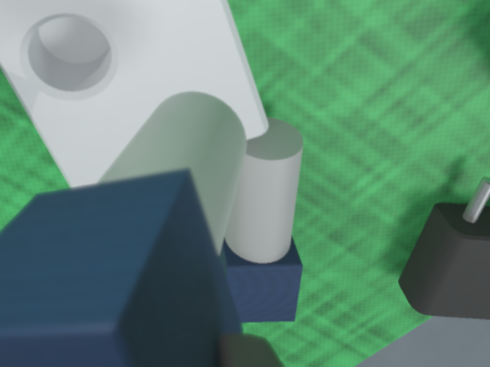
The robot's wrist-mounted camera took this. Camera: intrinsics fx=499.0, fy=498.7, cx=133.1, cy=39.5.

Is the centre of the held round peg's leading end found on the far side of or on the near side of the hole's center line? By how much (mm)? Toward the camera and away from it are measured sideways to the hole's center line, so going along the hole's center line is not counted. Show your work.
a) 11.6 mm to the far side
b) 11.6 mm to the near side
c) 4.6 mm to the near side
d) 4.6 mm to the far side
Tip at (195, 138), hole at (69, 59)
Gap along the axis ≈ 29.7 mm
Pushed straight in, it lands at (184, 75)
Its miss has a component of 14.1 px to the far side
Scale that way ≈ 3.06 px/mm
Offset = 14.1 / 3.06 = 4.6 mm
Final answer: d
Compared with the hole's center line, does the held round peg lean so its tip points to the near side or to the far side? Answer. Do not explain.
Far side
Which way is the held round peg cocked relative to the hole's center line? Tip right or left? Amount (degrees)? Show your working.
Tip at (195, 138)
50 mm back along its center line: (124, 280)
If it were straight, that would be at (234, 350)
The difference has a component of 112.3 px left
At about 6.95 px/mm, that's 112.3 / 6.95 = 16.2 mm
Its back end leans asin(16.2 / 50) = 19° that way, so its tip points right
Final answer: Right, 19°
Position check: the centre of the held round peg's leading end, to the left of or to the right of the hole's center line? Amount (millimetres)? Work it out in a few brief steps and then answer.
Tip at (195, 138), hole at (69, 59)
Gap along the axis ≈ 29.7 mm
Pushed straight in, it lands at (184, 75)
Its miss has a component of 115.6 px right
Scale that way ≈ 3.5 px/mm
Offset = 115.6 / 3.5 = 33.0 mm
Final answer: Right, 33.0 mm
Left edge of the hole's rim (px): (26, 58)
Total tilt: 22°
